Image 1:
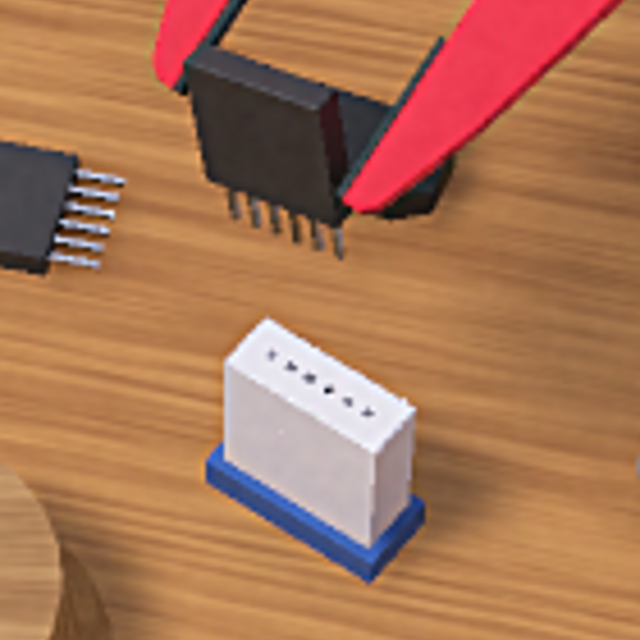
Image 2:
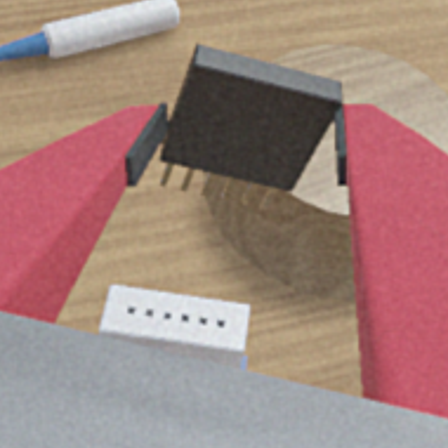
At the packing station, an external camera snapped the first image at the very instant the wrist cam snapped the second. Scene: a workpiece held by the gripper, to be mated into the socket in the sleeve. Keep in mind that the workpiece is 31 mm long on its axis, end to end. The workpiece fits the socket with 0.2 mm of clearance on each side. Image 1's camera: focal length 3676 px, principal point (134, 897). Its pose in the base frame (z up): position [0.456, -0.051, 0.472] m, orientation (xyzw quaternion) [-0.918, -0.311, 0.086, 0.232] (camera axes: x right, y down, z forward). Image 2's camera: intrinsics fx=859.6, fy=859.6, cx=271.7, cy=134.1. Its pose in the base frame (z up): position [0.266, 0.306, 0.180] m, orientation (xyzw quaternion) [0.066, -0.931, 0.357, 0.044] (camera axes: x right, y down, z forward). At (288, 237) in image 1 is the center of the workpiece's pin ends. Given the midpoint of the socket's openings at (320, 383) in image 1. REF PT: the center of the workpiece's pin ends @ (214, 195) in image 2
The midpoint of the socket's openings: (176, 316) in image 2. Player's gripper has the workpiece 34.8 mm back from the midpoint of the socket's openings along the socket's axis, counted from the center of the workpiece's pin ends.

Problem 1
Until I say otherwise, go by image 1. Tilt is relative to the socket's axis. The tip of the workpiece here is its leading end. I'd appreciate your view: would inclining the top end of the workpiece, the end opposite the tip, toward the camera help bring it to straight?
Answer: Yes

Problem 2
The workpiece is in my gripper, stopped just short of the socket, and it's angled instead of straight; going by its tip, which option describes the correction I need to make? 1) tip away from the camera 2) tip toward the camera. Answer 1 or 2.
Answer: 1

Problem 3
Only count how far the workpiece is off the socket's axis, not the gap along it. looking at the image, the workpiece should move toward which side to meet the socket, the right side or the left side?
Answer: the right side

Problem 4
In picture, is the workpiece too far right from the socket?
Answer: No

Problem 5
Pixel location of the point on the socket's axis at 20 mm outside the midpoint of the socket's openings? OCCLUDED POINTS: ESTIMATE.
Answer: (324, 299)

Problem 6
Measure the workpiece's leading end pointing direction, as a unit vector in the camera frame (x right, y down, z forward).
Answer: [0.16, 0.57, 0.81]

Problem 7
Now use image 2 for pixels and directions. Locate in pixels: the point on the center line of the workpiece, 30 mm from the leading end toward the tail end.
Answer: (269, 75)

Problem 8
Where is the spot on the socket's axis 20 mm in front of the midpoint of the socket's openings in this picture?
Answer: (181, 260)

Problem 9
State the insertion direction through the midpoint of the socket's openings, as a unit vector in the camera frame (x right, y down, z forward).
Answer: [-0.13, 0.66, 0.74]

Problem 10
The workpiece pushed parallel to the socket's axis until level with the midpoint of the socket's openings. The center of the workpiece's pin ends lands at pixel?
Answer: (200, 302)

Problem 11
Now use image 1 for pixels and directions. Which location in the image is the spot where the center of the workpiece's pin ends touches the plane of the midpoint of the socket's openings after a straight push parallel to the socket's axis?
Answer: (282, 386)
